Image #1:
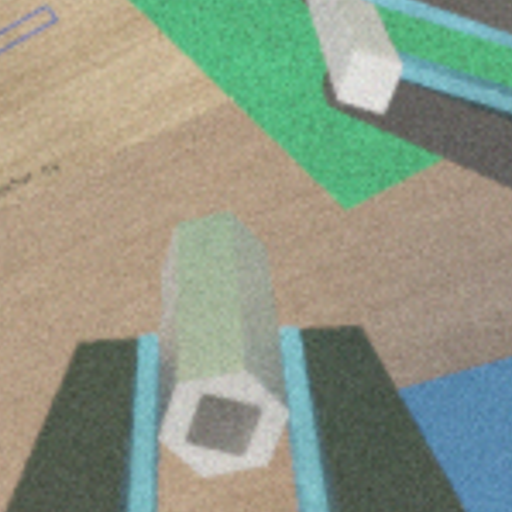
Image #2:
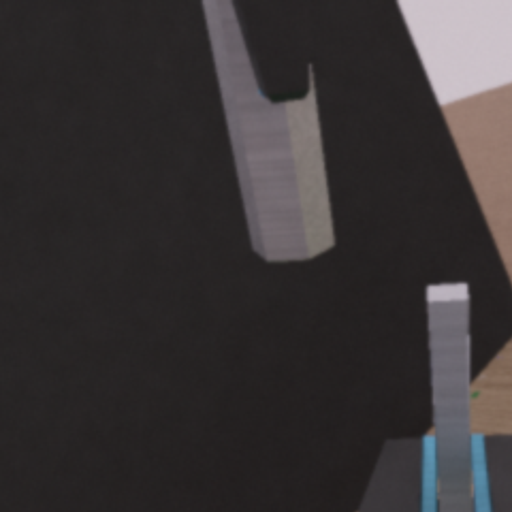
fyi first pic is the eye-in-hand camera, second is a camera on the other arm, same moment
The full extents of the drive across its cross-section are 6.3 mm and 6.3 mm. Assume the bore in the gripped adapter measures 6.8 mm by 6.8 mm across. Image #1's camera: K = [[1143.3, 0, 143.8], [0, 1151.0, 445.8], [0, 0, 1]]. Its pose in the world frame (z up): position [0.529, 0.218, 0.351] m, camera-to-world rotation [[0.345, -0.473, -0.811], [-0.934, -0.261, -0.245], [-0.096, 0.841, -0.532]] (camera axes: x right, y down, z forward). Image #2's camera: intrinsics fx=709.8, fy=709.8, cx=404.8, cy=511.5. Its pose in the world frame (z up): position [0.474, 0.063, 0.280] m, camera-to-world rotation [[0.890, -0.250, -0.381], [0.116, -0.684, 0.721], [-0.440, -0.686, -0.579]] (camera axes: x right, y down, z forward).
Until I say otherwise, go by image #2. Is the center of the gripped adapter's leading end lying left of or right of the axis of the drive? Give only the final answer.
Left
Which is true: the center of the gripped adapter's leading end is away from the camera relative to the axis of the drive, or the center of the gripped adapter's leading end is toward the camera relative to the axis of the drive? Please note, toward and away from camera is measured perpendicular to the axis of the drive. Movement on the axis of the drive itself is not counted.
Away
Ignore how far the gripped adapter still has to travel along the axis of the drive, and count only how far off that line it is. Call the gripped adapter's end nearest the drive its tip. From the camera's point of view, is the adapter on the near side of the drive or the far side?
The far side.
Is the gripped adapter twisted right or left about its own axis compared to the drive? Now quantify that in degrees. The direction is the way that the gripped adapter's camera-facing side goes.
0°
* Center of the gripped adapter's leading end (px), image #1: (213,257)
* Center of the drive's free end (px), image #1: (369,82)
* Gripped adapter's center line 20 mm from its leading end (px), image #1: (218,335)
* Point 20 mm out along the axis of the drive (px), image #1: (393,143)
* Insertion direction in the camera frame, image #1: [0.03, -0.59, 0.81]
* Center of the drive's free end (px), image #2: (447,292)
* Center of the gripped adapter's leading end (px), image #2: (293,248)
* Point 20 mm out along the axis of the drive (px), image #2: (442,156)
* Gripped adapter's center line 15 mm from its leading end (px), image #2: (278,153)
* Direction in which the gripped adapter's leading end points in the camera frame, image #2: [0.07, 0.77, 0.63]
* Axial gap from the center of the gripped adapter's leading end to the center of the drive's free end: 4.6 mm
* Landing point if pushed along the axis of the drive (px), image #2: (298,274)
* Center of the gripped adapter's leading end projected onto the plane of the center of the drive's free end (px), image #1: (213,242)
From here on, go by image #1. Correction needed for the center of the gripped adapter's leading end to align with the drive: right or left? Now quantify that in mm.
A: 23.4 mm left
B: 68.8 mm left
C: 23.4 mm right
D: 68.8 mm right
C
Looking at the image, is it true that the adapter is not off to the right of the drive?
Yes
